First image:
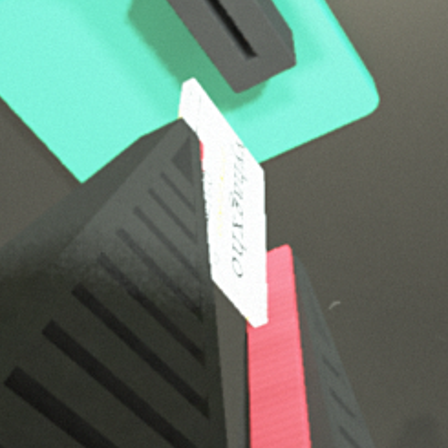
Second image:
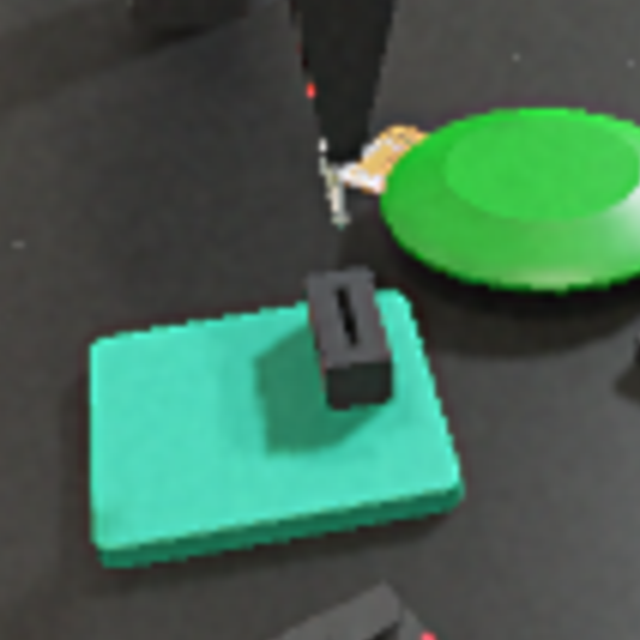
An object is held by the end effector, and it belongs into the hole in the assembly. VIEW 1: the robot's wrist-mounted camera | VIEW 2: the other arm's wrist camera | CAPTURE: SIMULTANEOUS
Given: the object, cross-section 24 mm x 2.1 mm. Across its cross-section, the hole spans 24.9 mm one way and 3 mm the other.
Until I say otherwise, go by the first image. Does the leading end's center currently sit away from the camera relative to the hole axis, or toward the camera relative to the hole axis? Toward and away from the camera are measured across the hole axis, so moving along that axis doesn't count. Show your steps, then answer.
The first image: leading end at (224, 128), hole at (224, 20)
The second image: leading end at (334, 199), hole at (346, 315)
Let g be the gap along the axis, d the offset away from the first image's camera, and s the offset to the right in the first image
s ≈ 0.5 mm
In the first image it looks 19.5 mm out along the axis: 0.51 g + 0.86 d = 19.5
In the second image it looks 27.2 mm out along the axis: 0.79 g - 0.54 d - 0.28 s = 27.2
Solving: g = 35.7 mm, d = 1.5 mm
So: away
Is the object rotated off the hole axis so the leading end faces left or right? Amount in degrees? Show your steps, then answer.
Leading end at (224, 128)
30 mm back along its center line: (217, 263)
If it were straight, that would be at (221, 266)
The difference has a component of 3.8 px left
At about 7.06 px/mm, that's 3.8 / 7.06 = 0.5 mm
Its back end leans asin(0.5 / 30) = 1° that way, so its leading end points right
So: right, 1°
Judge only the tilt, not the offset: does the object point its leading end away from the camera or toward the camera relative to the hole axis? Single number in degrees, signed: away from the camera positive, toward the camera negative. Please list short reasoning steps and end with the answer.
If it were straight, the object would be seen about 40° from end-on
It's seen about 39° from end-on
Its back end leans 40 - 39 = 1° toward the camera, so its leading end points away from the camera
So: 1
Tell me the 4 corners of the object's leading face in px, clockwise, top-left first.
(183, 83), (193, 78), (262, 170), (252, 175)
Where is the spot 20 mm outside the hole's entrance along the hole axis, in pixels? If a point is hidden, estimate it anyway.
(223, 71)
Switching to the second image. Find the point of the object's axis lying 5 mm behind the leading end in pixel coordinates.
(333, 180)
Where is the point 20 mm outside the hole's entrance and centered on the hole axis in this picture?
(340, 249)
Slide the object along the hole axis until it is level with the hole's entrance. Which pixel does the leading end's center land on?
(346, 319)
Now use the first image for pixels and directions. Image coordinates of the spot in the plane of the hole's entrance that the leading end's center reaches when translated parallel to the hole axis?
(226, 25)
